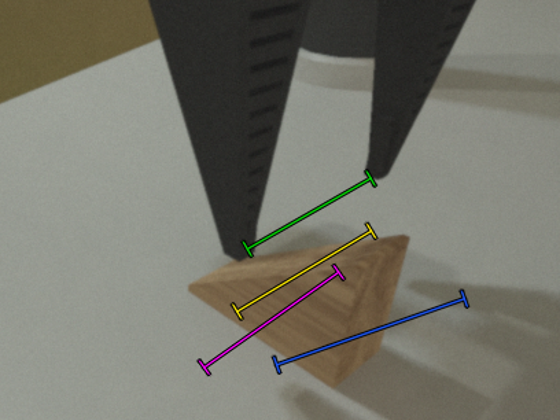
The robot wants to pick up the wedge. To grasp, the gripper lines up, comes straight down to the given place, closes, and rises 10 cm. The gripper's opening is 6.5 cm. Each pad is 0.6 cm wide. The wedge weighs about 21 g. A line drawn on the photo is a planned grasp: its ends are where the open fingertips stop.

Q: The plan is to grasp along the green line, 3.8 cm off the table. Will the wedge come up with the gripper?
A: No
